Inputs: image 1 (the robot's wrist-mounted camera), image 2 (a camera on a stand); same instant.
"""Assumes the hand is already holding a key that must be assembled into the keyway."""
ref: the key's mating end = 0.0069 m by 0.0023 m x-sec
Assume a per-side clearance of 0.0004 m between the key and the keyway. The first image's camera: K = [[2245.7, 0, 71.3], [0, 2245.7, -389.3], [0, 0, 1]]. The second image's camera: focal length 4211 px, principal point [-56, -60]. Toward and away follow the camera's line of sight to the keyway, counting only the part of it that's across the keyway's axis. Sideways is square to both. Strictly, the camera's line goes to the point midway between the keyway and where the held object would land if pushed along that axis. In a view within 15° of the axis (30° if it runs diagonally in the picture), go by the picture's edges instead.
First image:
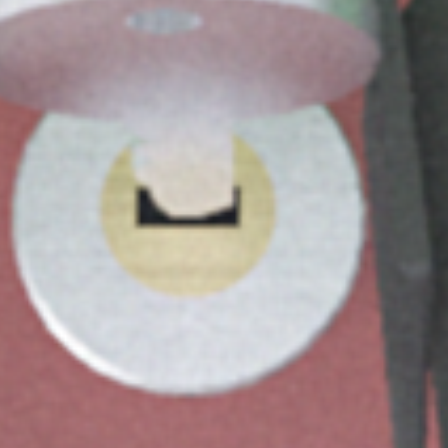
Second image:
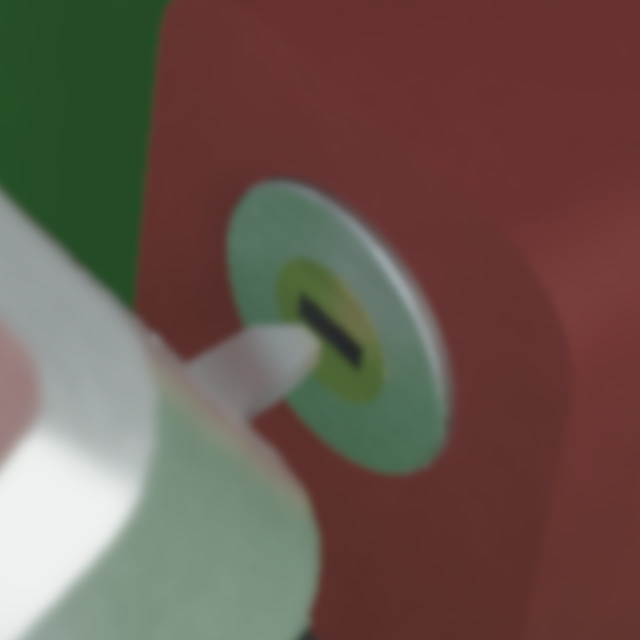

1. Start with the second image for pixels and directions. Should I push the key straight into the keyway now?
Yes. It's lined up and straight, so push it straight in.
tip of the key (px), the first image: [185, 198]
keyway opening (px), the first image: [187, 207]
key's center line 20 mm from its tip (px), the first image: [176, 115]
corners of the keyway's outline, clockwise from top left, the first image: [135, 187], [239, 186], [240, 228], [135, 229]
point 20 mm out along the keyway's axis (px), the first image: [179, 128]
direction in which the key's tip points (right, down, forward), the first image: [0.07, 0.49, 0.87]
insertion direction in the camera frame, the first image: [0.07, 0.49, 0.87]
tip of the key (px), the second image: [310, 344]
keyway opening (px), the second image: [330, 330]
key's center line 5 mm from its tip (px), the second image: [262, 373]
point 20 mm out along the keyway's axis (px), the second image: [133, 446]
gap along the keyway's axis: 2 mm
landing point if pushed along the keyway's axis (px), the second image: [331, 332]
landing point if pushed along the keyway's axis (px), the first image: [186, 206]
